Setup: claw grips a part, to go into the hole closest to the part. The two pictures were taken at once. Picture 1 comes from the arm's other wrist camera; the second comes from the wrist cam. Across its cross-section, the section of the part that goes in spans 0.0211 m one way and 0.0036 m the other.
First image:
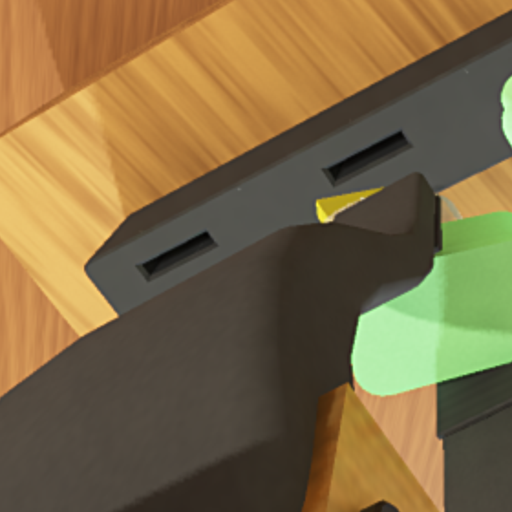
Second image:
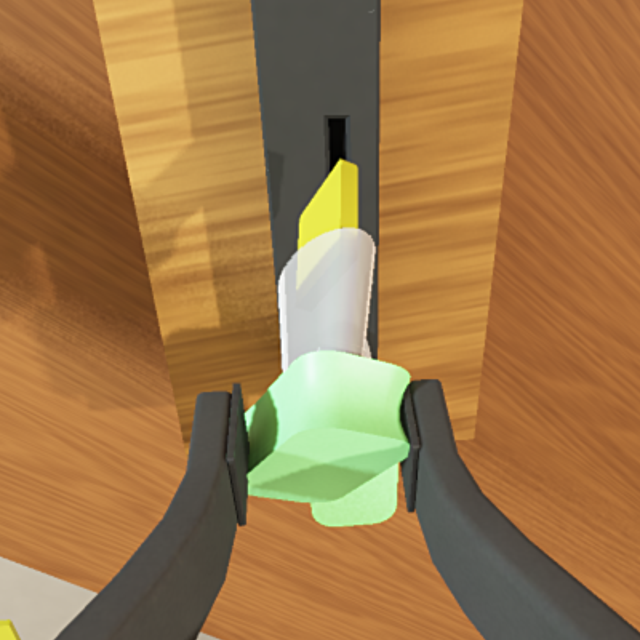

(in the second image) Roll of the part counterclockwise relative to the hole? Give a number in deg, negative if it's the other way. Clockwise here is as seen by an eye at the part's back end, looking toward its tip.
-27
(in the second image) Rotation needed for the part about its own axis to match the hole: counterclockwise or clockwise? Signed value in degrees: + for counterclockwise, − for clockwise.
+27
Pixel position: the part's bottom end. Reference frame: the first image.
[361, 198]
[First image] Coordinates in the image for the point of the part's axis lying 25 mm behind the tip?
[394, 235]
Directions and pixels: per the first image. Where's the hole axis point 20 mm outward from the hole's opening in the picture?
[353, 195]
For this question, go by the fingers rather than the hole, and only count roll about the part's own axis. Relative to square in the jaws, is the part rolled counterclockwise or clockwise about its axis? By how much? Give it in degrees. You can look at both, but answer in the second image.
Clockwise, 26°
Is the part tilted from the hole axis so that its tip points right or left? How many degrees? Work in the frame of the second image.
Right, 6°
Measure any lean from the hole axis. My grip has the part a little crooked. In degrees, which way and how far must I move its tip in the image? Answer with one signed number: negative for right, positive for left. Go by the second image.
6°
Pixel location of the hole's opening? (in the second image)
[338, 165]
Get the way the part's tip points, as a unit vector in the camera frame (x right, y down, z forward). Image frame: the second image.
[-0.03, -0.87, 0.50]
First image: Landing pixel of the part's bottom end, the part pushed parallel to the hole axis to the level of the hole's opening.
[372, 169]
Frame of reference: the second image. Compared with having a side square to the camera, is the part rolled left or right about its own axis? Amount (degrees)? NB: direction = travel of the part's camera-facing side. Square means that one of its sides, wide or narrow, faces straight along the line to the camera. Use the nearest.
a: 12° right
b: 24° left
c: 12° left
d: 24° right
d
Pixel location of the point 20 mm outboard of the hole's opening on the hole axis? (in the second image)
[343, 201]
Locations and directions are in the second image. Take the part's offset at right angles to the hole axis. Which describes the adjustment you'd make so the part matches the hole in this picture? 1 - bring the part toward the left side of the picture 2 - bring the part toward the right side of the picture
2
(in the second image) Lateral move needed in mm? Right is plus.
3.1 mm
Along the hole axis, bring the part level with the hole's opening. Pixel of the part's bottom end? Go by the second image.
[324, 163]
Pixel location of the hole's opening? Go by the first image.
[367, 157]
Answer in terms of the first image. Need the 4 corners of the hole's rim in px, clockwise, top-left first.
[326, 170], [400, 131], [408, 145], [334, 182]
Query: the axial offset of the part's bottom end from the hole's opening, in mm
15.8 mm
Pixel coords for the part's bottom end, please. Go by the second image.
[327, 191]
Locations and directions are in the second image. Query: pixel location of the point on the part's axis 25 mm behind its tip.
[324, 289]
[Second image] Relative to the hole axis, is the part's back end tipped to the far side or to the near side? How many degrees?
Far side, 25°
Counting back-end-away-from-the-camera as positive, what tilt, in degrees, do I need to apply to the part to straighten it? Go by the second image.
-25 degrees
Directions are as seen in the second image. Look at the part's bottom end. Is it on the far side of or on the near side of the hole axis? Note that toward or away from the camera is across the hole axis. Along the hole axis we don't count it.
Near side
